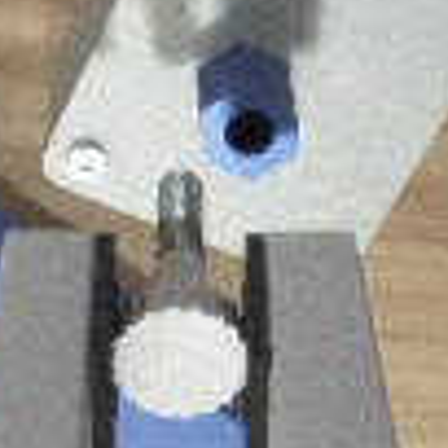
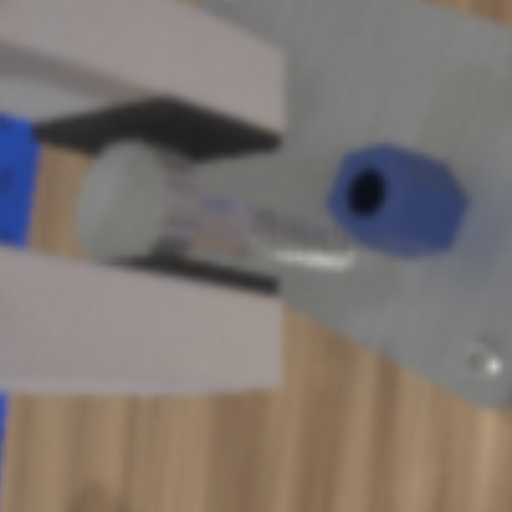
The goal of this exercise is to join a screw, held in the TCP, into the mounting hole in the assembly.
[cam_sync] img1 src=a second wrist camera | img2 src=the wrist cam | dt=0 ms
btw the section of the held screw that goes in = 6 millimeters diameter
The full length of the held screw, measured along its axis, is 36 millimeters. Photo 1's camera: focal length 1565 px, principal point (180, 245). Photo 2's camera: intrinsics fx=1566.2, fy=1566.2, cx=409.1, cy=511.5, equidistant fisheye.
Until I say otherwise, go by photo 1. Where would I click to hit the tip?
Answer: (180, 188)

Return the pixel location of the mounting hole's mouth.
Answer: (250, 133)

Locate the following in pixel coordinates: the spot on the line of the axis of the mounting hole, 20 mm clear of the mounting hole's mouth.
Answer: (263, 212)

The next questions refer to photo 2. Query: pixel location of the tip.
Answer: (337, 249)

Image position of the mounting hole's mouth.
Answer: (366, 192)

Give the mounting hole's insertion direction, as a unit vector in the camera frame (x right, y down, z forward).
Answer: [0.62, 0.04, 0.79]

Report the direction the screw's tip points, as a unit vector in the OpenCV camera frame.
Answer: [0.60, 0.00, 0.80]

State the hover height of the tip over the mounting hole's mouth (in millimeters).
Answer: 8.7 mm

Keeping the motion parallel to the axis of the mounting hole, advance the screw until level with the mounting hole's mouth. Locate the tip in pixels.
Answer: (382, 261)

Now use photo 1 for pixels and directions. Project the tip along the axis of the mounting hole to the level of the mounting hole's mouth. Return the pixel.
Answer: (177, 155)

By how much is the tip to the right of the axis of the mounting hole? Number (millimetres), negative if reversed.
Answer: -9.5

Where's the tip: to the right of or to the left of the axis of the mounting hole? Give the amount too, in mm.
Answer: Left, 9.5 mm

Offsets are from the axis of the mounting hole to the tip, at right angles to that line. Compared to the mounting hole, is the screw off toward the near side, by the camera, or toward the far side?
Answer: Toward the far side, 1.8 mm.

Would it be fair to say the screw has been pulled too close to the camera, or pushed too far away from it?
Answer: pushed

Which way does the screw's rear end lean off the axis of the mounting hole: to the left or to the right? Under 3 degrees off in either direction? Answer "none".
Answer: none

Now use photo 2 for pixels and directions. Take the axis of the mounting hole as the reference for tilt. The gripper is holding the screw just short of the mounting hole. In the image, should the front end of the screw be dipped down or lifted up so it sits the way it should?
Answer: down
